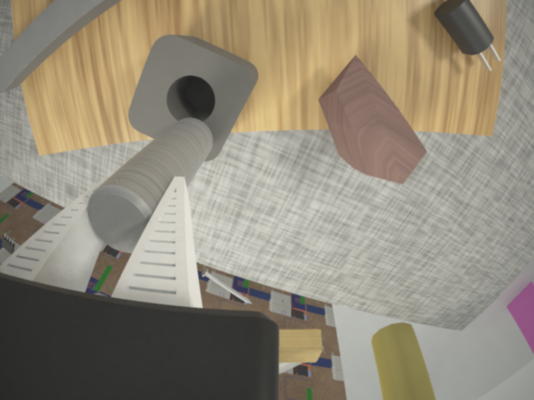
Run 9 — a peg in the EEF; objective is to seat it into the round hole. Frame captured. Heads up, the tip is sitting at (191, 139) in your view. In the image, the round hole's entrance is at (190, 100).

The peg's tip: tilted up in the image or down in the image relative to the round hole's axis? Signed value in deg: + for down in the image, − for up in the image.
1
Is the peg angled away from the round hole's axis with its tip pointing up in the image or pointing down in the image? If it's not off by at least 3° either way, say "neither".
neither
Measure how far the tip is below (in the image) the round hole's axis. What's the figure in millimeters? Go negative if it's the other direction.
21.9
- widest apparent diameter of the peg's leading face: 38 px
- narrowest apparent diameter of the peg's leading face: 35 px
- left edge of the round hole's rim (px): (166, 102)
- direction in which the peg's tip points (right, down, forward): [0.03, -0.50, 0.87]
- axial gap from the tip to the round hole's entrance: 6.8 mm
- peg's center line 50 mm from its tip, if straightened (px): (161, 175)
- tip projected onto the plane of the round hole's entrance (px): (194, 135)
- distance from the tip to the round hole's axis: 21.9 mm
